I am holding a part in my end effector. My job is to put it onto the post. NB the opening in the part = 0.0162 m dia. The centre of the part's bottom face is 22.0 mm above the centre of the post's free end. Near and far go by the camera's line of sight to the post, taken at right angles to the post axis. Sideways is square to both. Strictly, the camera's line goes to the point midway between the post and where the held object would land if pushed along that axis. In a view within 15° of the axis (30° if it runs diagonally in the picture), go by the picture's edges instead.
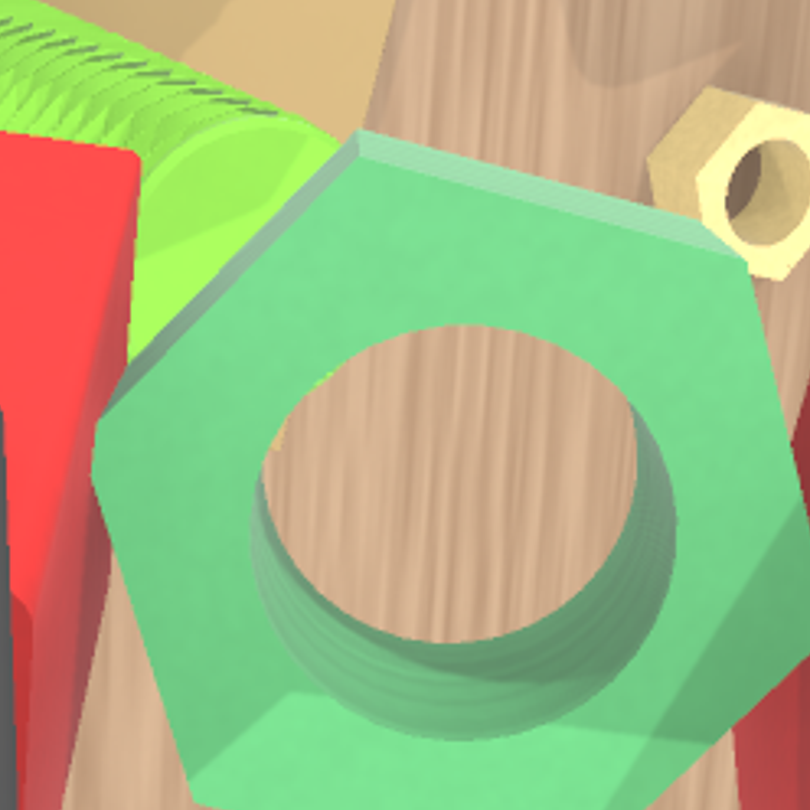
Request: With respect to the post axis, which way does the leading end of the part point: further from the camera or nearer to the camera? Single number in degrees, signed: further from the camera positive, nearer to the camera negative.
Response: +28

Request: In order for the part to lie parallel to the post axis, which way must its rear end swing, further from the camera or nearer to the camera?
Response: further

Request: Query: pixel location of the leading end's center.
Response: (450, 463)

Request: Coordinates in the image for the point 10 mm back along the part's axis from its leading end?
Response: (460, 515)

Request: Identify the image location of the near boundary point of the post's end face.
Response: (145, 203)

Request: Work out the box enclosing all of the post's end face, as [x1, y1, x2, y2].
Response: [124, 128, 383, 409]

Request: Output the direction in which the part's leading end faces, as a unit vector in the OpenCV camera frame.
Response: [-0.06, -0.25, 0.97]

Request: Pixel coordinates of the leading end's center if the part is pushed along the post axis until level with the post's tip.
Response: (231, 326)

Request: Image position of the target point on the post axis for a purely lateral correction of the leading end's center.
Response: (481, 399)
